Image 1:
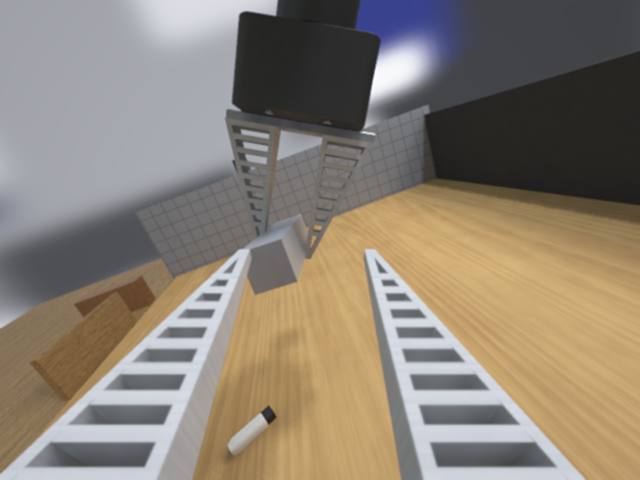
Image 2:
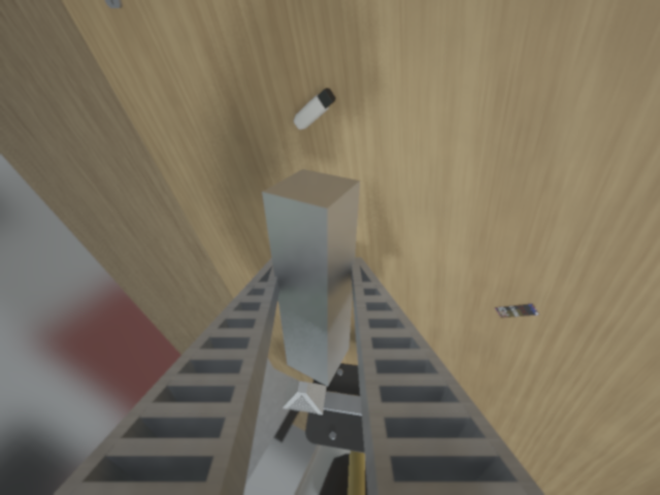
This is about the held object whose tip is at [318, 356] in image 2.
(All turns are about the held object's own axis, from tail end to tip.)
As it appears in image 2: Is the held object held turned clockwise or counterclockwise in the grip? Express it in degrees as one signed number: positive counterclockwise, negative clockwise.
-28

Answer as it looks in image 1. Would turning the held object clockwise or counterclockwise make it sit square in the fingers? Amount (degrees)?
Clockwise, 28°
